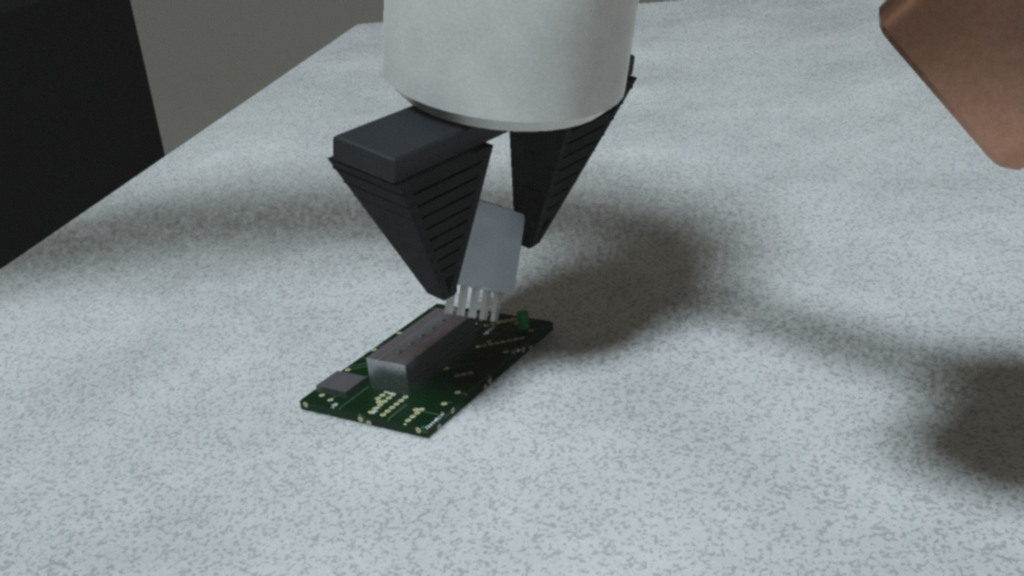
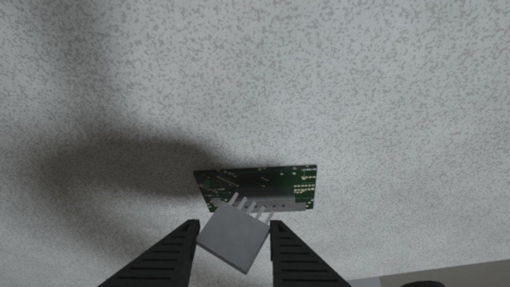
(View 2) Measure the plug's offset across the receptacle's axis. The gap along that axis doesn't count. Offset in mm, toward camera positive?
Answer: 13.8 mm

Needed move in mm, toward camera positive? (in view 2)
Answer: -13.8 mm

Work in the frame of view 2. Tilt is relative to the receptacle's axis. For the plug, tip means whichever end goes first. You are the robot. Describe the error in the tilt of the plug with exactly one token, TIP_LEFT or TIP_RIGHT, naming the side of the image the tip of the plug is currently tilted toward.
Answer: TIP_RIGHT

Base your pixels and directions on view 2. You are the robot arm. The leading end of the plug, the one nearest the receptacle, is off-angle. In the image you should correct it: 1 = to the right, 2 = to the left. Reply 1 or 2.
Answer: 2

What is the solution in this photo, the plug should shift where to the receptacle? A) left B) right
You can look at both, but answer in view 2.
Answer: B

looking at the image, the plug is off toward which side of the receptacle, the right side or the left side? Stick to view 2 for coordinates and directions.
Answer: the left side

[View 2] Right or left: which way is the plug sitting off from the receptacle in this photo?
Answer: left

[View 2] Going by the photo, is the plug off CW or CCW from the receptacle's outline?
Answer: It's off 5.0° CW.

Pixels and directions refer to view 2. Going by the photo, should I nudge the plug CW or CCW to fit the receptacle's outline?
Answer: Nudge it 5.0° CCW.

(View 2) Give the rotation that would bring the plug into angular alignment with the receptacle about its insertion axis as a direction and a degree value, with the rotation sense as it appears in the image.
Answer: anticlockwise 5.0 deg

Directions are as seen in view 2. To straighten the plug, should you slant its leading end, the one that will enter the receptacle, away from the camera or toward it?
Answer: away
